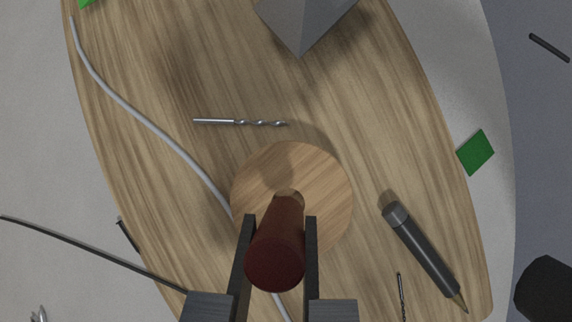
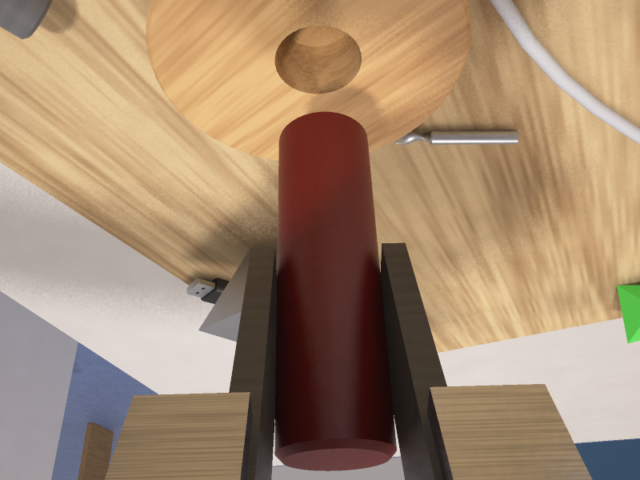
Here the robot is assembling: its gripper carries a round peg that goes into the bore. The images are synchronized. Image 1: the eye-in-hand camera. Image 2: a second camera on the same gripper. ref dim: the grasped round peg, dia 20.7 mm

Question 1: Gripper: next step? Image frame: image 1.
It's lined up and straight, so slide it straight in.

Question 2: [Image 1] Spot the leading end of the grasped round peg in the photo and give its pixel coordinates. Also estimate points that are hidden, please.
[285, 213]

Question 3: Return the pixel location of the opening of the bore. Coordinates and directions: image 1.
[287, 204]

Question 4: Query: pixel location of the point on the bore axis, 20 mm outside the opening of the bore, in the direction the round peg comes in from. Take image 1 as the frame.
[286, 212]

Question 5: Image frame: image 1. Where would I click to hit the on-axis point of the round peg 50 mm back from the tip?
[278, 245]

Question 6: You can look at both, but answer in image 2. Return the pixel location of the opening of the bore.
[318, 61]

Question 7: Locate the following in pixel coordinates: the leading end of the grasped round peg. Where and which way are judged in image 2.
[323, 139]

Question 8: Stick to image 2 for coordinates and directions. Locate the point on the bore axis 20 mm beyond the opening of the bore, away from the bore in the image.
[321, 119]

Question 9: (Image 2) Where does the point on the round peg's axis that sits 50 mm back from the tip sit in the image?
[331, 340]

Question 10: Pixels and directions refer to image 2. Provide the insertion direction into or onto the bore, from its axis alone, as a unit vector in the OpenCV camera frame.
[-0.03, -0.85, 0.52]

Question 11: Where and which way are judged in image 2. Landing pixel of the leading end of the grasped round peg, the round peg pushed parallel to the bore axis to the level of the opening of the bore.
[319, 63]

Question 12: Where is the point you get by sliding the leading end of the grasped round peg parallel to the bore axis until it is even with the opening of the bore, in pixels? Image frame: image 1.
[287, 203]
